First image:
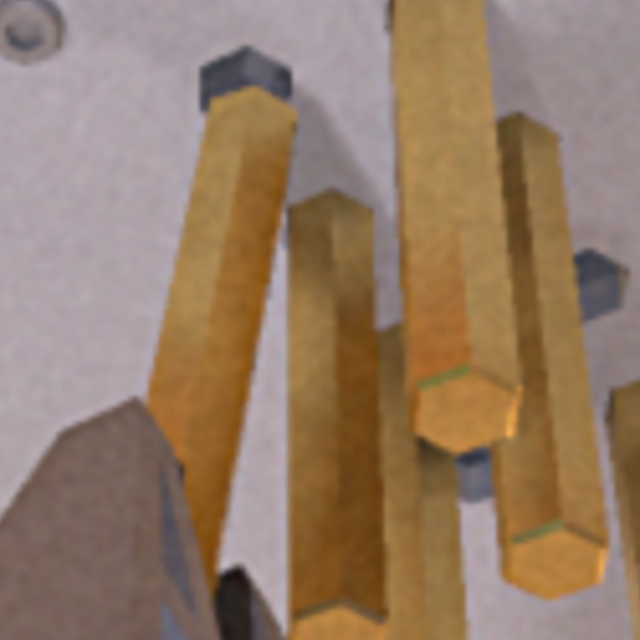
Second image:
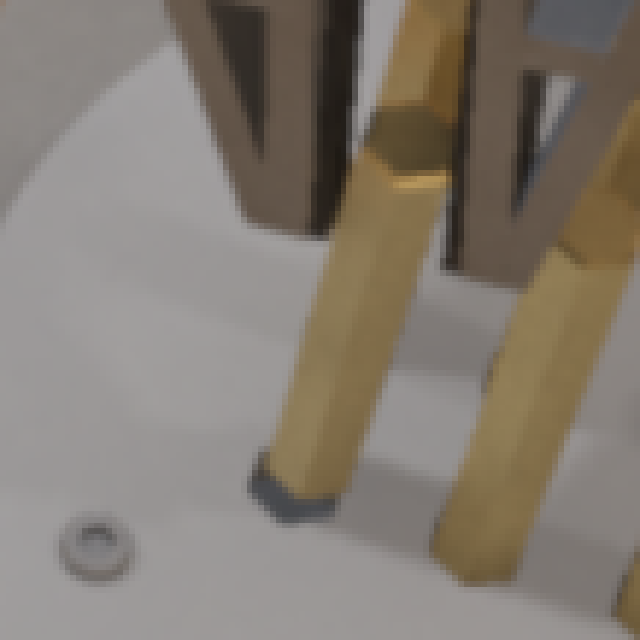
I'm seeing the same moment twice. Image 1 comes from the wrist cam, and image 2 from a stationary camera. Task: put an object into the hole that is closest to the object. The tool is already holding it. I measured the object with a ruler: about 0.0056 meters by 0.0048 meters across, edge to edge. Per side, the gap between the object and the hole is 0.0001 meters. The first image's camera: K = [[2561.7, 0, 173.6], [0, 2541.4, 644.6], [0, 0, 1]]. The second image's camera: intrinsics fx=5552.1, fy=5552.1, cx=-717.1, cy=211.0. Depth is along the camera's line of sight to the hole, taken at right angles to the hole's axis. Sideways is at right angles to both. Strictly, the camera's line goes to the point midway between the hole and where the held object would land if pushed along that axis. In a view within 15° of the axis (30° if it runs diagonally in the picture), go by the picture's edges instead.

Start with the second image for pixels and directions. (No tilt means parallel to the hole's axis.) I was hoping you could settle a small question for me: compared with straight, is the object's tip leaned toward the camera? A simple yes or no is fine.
No
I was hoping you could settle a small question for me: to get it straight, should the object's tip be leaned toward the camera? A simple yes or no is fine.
Yes
